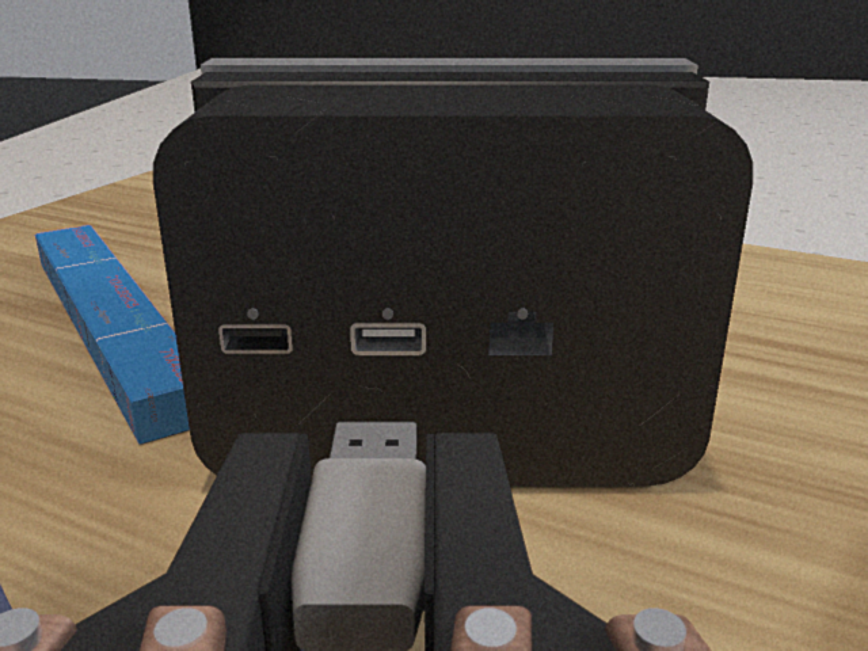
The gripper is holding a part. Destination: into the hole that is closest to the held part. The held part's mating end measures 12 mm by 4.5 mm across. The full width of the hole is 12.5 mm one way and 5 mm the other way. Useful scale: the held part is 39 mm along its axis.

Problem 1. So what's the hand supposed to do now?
It's lined up and straight, so guide it straight in.

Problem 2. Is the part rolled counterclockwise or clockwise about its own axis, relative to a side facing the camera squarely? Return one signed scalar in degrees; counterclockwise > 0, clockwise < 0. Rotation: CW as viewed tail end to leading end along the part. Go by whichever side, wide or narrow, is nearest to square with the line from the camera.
7
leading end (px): (376, 434)
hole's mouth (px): (388, 339)
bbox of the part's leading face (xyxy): [336, 421, 416, 446]
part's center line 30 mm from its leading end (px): (360, 571)
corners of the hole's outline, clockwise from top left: (354, 327), (421, 327), (421, 351), (355, 351)
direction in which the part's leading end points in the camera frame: [0.00, -0.43, 0.90]
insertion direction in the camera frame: [0.00, -0.43, 0.90]
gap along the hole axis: 32.6 mm
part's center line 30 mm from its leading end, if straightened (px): (361, 572)
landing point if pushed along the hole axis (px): (387, 339)
